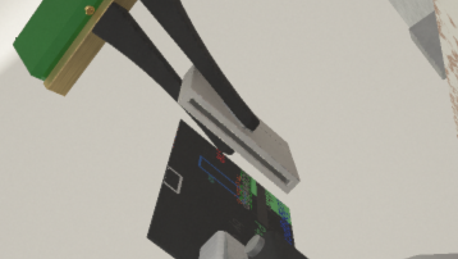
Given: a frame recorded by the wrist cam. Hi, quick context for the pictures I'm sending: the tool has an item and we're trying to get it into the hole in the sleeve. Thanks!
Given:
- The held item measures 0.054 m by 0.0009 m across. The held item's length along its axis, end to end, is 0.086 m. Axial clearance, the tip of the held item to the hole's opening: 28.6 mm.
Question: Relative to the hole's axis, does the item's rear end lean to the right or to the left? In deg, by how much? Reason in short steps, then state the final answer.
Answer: Tip at (236, 165)
50 mm back along its center line: (234, 230)
If it were straight, that would be at (241, 223)
The difference has a component of 7.1 px to the left
At about 3.33 px/mm, that's 7.1 / 3.33 = 2.1 mm
Its rear end leans asin(2.1 / 50) = 2° that way, so its tip points to the right
So: 2 degrees left
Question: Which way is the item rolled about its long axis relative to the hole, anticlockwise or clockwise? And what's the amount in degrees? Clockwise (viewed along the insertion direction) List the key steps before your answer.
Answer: Across its tip, its midline runs from (183, 121) to (285, 206)
Matched to the hole, that would run from (183, 121) to (285, 206)
So it's rolled about 0°
So: 0 degrees
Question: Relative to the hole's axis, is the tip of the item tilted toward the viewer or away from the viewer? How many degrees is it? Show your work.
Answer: If it were straight, the item would be seen about 20° from end-on
It's seen about 23° from end-on
Its rear end leans 23 - 20 = 3° away from the viewer, so its tip points toward the viewer
So: 3 degrees toward
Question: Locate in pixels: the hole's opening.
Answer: (240, 143)
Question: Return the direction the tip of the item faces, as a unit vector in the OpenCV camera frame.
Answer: [0.03, -0.48, 0.88]
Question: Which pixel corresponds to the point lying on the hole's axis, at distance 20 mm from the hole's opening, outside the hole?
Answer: (242, 159)
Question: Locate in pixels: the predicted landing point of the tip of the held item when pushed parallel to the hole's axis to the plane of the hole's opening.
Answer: (234, 142)
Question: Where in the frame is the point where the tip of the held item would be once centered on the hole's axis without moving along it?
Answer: (243, 167)
